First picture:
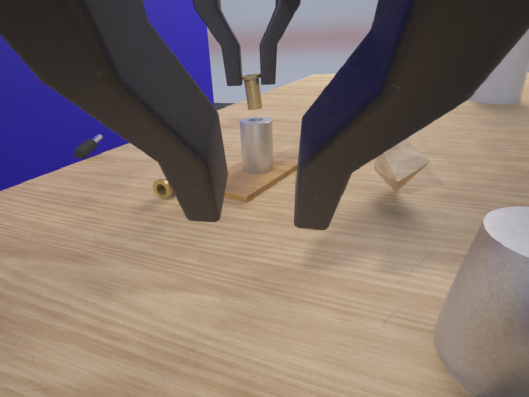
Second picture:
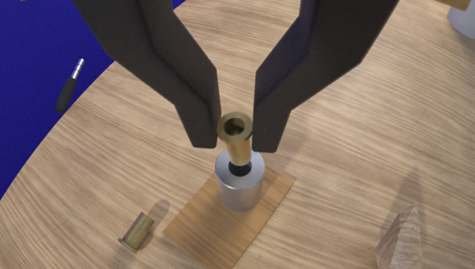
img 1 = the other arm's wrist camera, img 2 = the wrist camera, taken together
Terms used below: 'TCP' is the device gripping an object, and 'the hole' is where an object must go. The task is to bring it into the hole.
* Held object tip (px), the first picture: (255, 108)
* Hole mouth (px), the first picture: (255, 120)
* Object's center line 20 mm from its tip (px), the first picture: (251, 78)
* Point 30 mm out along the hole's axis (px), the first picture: (253, 75)
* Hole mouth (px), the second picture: (240, 165)
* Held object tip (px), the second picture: (240, 155)
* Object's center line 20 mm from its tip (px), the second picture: (234, 130)
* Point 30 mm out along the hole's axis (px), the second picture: (239, 129)
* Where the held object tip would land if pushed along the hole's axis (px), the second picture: (240, 163)
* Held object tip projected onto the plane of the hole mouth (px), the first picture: (256, 119)
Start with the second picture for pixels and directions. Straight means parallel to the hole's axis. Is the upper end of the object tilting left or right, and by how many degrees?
Left, 5.1 degrees
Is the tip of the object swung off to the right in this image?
Yes.
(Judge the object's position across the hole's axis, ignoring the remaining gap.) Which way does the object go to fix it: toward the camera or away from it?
Toward the camera, 1.1 mm.
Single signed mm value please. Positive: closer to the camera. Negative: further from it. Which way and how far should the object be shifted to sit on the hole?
1.1
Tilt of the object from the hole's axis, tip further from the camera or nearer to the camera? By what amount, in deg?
Nearer, 0.5°
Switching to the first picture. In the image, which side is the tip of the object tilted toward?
Right
